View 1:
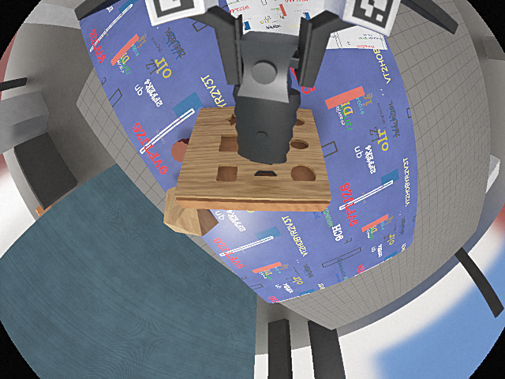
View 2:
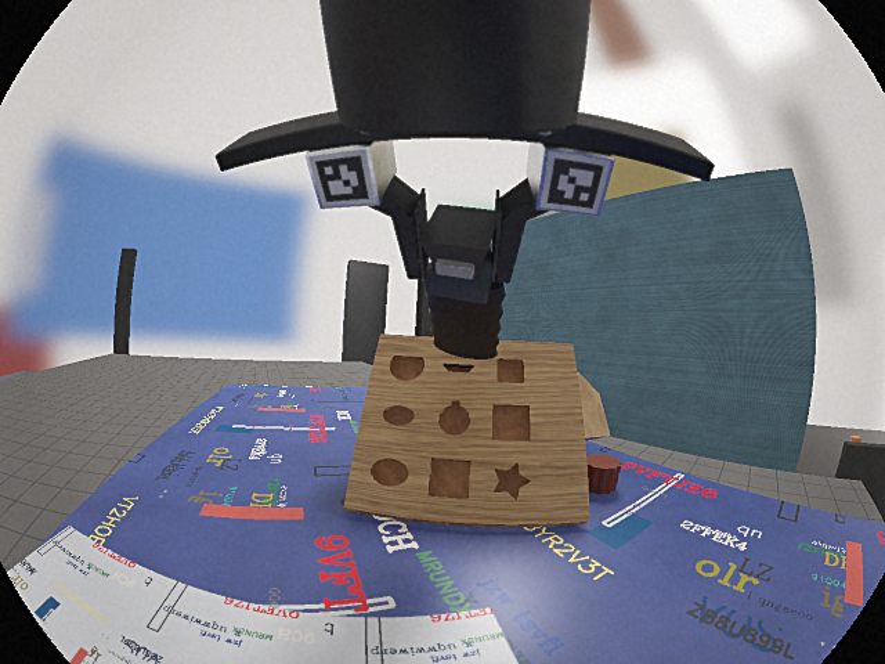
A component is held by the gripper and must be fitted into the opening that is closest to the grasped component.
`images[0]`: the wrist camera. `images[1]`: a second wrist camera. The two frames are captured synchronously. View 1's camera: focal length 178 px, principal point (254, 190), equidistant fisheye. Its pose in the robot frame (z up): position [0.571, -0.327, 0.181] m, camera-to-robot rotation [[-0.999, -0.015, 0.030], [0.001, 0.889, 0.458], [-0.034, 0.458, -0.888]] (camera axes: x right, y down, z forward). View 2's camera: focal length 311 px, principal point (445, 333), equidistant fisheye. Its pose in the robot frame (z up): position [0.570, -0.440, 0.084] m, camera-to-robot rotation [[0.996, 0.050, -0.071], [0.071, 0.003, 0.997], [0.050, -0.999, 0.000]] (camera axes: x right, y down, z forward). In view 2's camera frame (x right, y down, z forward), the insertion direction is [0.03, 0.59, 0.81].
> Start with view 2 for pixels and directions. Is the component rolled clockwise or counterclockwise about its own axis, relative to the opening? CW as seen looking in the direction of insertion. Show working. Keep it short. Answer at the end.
Across its tip, its midline runs from (451, 351) to (478, 356)
Matched to the opening, that would run from (451, 353) to (479, 354)
So it's rolled about 11° clockwise
Final answer: clockwise
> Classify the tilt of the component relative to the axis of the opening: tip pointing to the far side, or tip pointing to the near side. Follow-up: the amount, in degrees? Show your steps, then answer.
If it were straight, the component would be seen about 32° from end-on
It's seen about 30° from end-on
Its back end leans 32 - 30 = 2° to the near side, so its tip points to the far side
Final answer: far side, 2 degrees
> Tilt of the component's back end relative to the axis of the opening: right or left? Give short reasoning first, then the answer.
Tip at (465, 353)
50 mm back along its center line: (463, 280)
If it were straight, that would be at (467, 276)
The difference has a component of 4.3 px left
At about 2.87 px/mm, that's 4.3 / 2.87 = 1.5 mm
Its back end leans asin(1.5 / 50) = 2° that way, so its tip points right
Final answer: left
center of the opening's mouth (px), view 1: (265, 173)
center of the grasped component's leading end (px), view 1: (261, 161)
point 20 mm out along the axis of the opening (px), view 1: (266, 155)
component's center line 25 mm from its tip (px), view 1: (263, 131)
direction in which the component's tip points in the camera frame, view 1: [-0.02, 0.48, 0.88]
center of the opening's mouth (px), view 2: (458, 368)
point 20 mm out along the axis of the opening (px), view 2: (458, 346)
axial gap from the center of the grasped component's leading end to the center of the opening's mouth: 14.0 mm
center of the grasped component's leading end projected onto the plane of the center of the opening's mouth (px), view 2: (464, 368)
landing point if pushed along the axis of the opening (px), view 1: (261, 173)
